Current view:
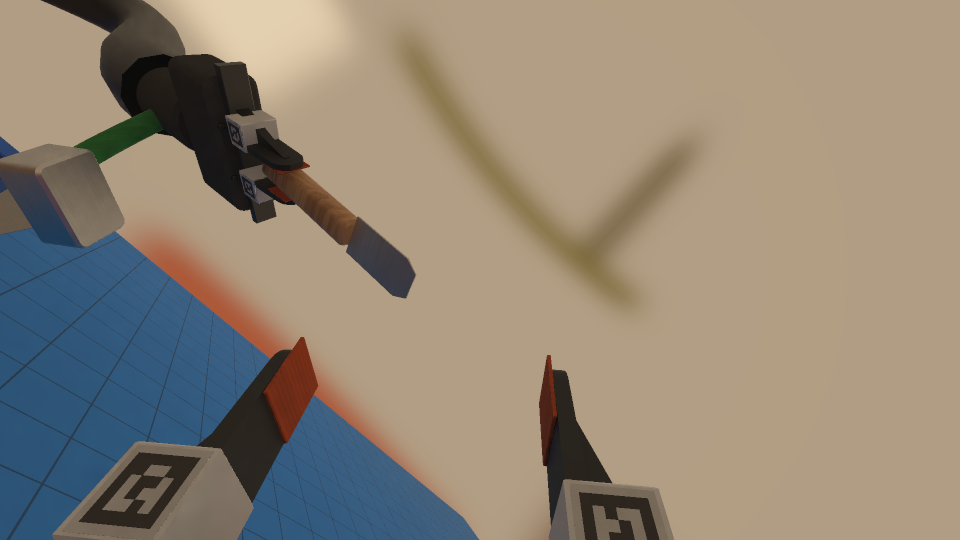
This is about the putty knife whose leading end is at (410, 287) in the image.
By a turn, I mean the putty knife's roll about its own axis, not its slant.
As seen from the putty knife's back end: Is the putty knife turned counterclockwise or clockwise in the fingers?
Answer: Counterclockwise
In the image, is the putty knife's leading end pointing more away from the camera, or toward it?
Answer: Toward
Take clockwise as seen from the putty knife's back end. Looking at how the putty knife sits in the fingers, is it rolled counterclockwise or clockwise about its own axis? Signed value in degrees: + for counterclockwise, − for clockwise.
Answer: +20
